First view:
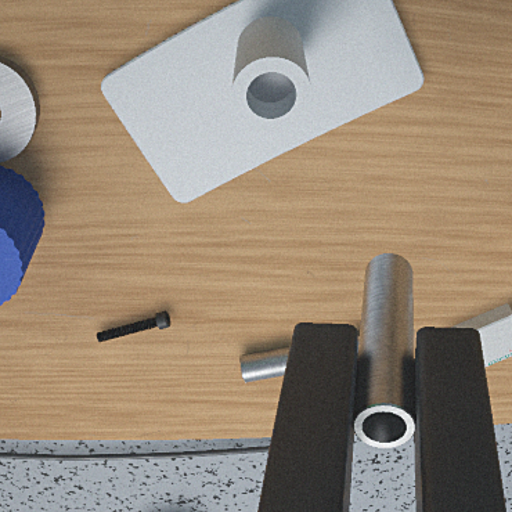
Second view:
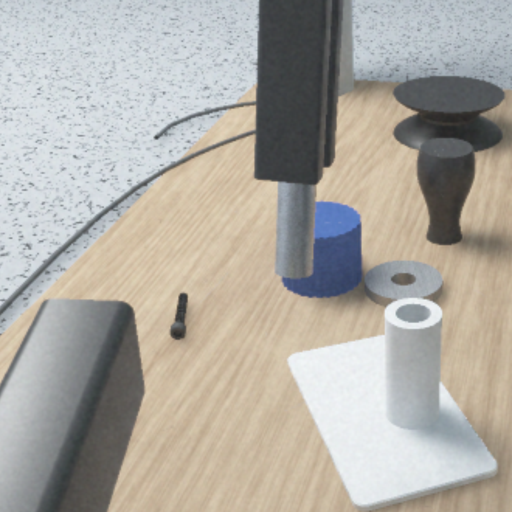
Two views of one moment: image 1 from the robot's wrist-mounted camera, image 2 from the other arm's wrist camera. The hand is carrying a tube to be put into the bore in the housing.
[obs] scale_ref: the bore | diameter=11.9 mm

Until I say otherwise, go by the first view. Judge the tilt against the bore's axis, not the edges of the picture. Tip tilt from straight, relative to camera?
6° away from the camera.

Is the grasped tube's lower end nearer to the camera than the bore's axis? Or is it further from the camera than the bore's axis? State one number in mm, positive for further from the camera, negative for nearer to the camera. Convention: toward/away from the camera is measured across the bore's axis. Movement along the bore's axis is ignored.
38

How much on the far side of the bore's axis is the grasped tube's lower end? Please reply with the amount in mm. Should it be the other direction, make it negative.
38

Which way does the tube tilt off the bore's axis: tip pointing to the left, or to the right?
right

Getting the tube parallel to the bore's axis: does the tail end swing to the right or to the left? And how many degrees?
right, 11 degrees

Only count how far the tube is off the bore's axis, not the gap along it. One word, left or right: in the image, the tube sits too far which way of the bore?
right

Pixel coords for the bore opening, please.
(271, 95)

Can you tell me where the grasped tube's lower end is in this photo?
(389, 273)

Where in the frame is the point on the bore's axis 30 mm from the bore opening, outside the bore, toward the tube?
(273, 148)

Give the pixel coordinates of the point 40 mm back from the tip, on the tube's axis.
(385, 392)

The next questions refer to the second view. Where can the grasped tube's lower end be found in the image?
(293, 272)

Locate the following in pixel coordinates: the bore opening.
(413, 313)

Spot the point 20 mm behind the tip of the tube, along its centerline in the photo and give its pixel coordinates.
(296, 206)

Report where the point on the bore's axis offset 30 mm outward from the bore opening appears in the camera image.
(414, 232)

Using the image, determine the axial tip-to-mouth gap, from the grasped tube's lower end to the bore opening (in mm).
28 mm

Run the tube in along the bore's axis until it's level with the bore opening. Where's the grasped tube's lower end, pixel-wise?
(298, 350)

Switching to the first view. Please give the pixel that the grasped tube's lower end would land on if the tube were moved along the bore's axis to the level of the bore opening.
(370, 212)
